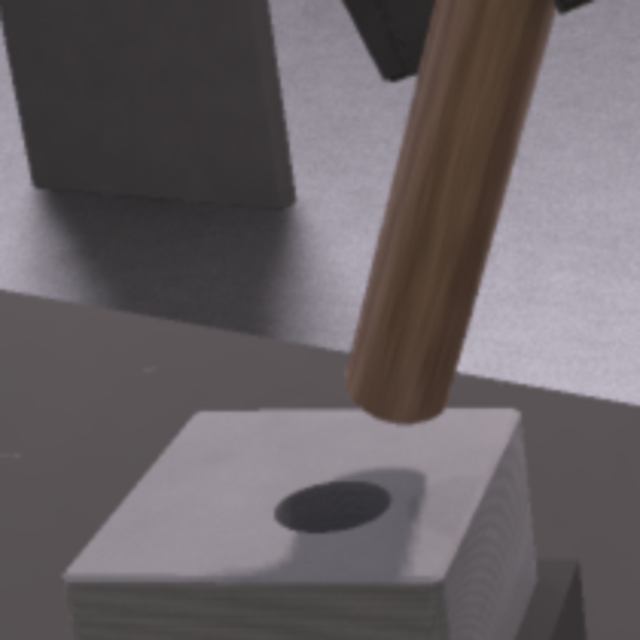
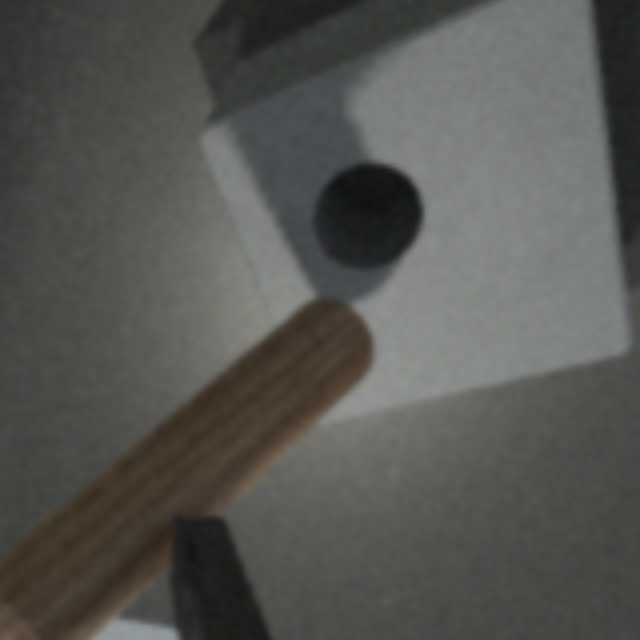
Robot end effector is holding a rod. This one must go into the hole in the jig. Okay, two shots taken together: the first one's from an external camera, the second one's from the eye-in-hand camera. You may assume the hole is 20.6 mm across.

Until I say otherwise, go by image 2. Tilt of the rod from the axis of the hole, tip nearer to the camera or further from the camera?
nearer

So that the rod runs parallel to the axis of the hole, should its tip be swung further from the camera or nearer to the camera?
further

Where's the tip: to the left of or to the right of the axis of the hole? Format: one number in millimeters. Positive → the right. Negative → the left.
0

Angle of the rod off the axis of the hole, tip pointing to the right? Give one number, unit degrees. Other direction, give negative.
23

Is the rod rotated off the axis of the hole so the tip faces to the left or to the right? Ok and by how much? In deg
23 degrees right

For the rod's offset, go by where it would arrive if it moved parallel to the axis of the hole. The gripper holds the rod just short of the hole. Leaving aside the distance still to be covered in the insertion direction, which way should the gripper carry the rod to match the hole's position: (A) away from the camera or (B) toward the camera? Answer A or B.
B

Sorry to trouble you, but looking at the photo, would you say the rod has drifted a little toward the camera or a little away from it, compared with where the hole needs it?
away
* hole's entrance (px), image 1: (332, 506)
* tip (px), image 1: (393, 399)
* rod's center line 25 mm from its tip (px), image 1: (423, 283)
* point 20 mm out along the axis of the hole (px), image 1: (317, 400)
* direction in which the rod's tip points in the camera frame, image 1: [-0.25, 0.79, 0.56]
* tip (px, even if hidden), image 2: (336, 339)
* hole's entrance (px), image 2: (367, 218)
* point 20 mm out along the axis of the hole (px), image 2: (354, 270)
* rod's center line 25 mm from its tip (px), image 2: (265, 402)
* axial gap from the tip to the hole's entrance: 14 mm
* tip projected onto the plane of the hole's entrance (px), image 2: (345, 303)
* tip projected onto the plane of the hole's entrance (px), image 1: (402, 468)

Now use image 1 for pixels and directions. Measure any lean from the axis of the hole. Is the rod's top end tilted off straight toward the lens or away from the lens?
Toward the lens, 16 degrees.

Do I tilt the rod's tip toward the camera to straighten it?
Yes.
